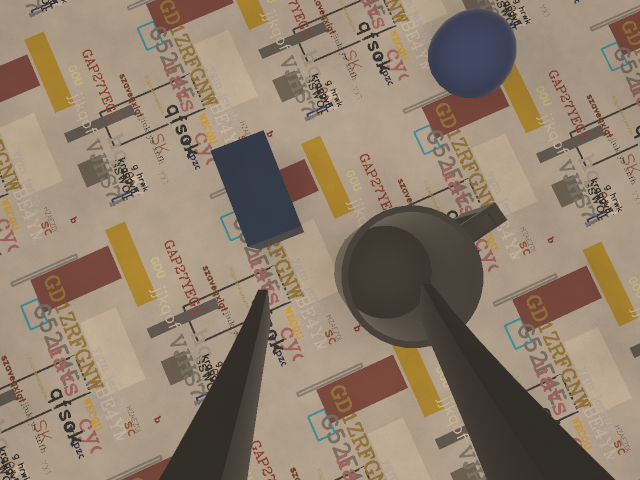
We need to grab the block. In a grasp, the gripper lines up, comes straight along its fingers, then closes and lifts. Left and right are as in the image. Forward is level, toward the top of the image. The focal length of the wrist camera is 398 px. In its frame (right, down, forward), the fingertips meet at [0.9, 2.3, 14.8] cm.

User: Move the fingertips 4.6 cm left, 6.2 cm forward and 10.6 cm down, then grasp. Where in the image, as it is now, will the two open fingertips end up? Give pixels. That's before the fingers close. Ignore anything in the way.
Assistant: [217, 190] and [304, 187]

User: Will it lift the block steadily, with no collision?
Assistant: Yes.

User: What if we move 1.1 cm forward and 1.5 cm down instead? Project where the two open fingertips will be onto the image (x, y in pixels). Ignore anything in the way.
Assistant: [274, 273] and [410, 268]

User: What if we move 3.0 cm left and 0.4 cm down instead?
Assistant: [192, 303] and [339, 299]

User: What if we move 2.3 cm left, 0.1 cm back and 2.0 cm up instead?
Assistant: [191, 316] and [366, 310]
